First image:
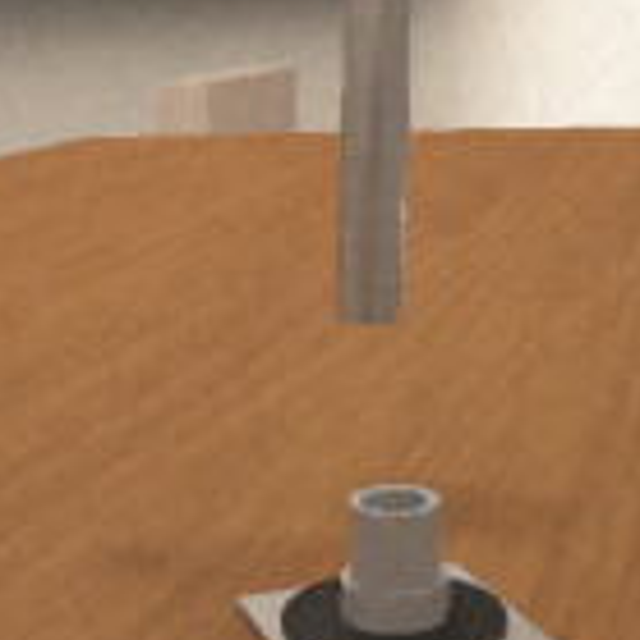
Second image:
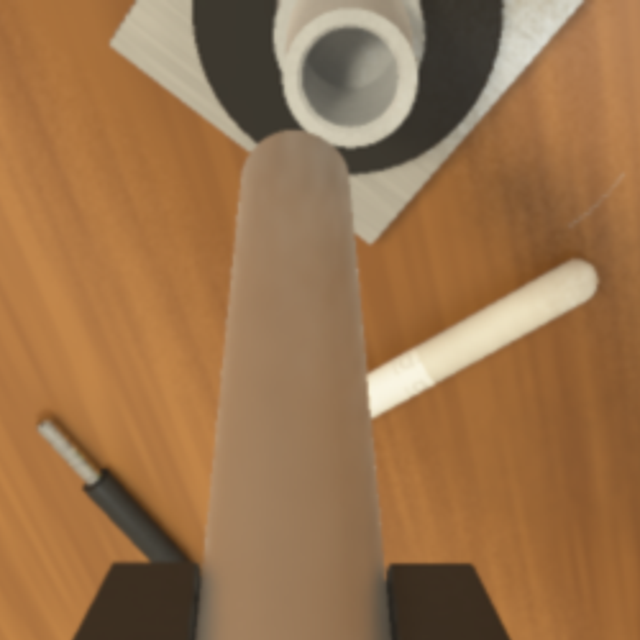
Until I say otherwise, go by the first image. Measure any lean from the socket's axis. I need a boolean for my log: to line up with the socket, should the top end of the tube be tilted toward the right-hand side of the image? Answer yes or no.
no
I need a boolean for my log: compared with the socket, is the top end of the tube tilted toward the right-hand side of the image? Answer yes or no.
yes
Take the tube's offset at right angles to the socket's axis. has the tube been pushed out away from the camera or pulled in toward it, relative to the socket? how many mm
pushed out away from the camera, 4 mm
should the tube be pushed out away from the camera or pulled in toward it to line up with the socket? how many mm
pulled in toward the camera, 4 mm
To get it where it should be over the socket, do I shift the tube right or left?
right
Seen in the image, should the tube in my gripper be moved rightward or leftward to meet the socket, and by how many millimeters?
Rightward, 6 mm
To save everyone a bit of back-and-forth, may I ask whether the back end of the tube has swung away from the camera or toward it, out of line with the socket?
Away
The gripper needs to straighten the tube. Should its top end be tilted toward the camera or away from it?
toward
